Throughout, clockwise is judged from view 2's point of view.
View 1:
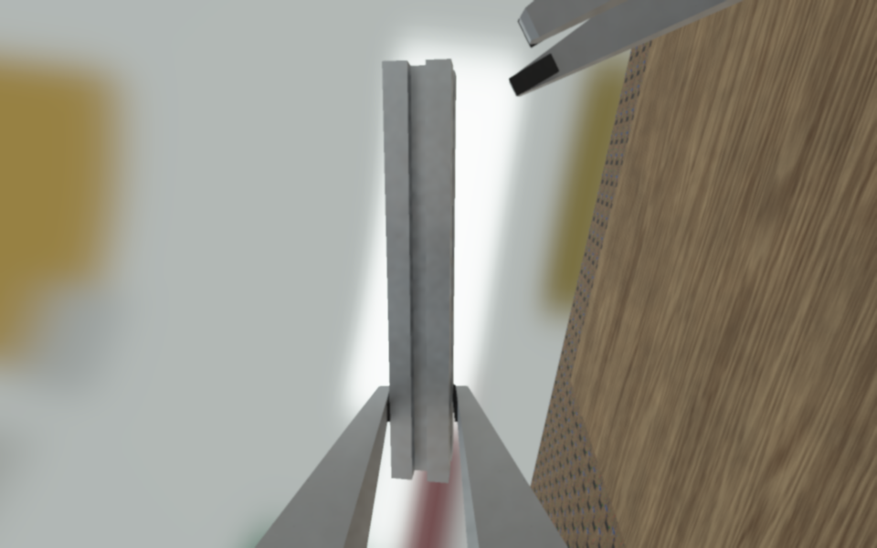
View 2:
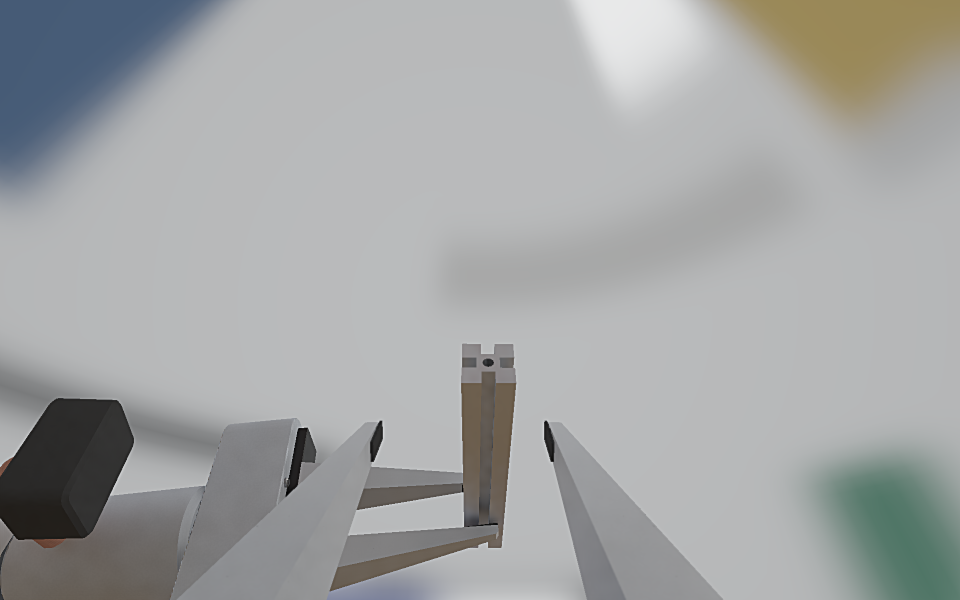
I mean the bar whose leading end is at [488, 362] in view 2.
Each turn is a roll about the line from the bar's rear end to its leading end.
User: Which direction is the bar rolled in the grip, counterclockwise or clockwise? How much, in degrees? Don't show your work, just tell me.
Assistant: clockwise, 7°
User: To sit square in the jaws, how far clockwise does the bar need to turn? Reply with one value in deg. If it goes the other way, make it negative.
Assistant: -7
